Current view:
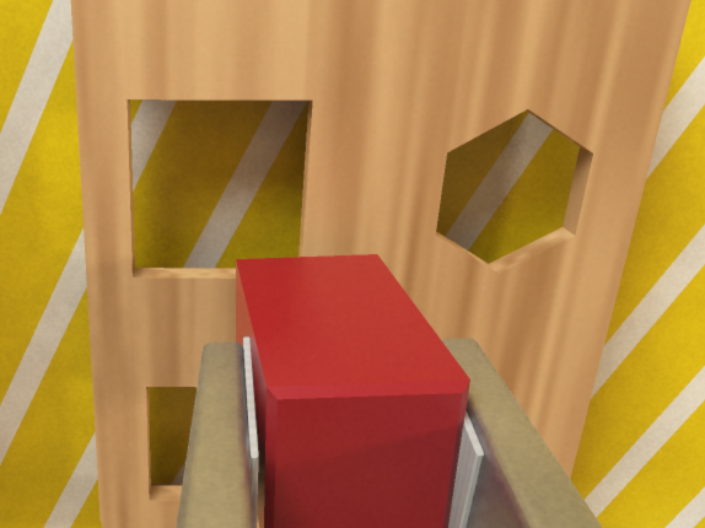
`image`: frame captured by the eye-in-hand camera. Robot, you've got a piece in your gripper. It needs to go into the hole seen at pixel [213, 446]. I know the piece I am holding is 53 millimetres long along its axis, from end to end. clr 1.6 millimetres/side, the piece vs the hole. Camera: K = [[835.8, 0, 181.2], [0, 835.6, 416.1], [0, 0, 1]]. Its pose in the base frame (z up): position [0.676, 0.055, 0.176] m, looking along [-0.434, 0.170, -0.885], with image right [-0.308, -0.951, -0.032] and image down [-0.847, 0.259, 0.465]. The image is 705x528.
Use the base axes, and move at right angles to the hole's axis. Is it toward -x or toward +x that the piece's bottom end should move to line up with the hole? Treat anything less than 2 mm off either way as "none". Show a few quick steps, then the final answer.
Move to the right ≈ -20.3 mm, along [-0.18, -0.98, 0.00]
Move away from the viewer ≈ 31.1 mm, along [-0.98, 0.18, 0.00]
x: -20.3 × -0.18 + 31.1 × -0.98 = -26.8 mm
So: -x
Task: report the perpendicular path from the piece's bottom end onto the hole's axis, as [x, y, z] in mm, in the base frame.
[-26.9, 25.5, 0.0]
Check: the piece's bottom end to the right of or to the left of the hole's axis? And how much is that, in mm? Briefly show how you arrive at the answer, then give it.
Tip at (303, 320), hole at (213, 446)
Gap along the axis ≈ 11.1 mm
Pushed straight in, it lands at (297, 300)
Its miss has a component of 98.8 px to the right
Scale that way ≈ 4.86 px/mm
Offset = 98.8 / 4.86 = 20.3 mm
So: Right, 20.3 mm
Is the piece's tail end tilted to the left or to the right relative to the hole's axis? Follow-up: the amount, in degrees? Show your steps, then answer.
Tip at (303, 320)
50 mm back along its center line: (357, 460)
If it were straight, that would be at (339, 457)
The difference has a component of 18.2 px to the right
At about 7.66 px/mm, that's 18.2 / 7.66 = 2.4 mm
Its tail end leans asin(2.4 / 50) = 3° that way, so its tip points to the left
So: Right, 3°
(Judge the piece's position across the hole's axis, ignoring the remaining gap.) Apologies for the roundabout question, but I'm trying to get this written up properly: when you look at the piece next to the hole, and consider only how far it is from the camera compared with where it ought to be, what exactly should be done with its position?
Move it farther from the camera
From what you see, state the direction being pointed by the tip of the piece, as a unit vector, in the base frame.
[0.02, 0.04, -1.00]
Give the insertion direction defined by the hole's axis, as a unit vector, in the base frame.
[0.00, 0.00, -1.00]
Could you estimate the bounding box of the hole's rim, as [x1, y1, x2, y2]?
[146, 386, 282, 502]
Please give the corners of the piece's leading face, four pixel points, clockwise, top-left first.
(242, 263), (368, 258), (359, 373), (241, 377)
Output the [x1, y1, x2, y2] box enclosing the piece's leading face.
[241, 258, 368, 377]
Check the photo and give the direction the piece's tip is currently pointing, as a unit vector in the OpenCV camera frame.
[-0.02, -0.47, 0.88]
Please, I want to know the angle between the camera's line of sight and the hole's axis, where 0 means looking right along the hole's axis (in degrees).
30°
